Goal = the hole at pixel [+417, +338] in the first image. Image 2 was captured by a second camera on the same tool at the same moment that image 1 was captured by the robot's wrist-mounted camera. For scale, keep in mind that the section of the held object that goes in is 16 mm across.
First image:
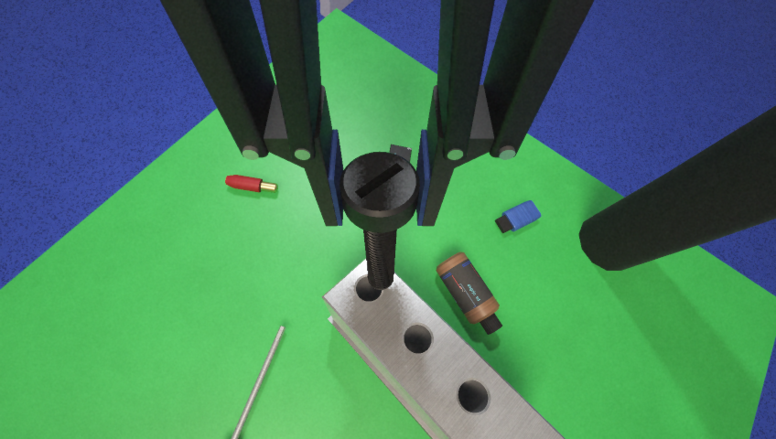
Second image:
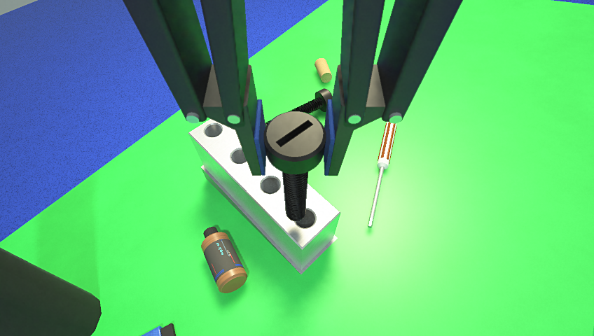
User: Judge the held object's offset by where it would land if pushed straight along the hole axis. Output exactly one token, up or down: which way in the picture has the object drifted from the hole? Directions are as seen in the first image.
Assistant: up
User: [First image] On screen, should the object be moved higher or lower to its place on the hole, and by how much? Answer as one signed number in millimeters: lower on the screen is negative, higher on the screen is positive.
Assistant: -33 mm
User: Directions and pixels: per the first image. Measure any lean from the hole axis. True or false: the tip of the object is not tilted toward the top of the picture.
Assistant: True
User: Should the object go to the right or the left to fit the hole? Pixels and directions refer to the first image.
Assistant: It should go to the right.
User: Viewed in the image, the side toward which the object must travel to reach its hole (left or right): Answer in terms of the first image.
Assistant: Right
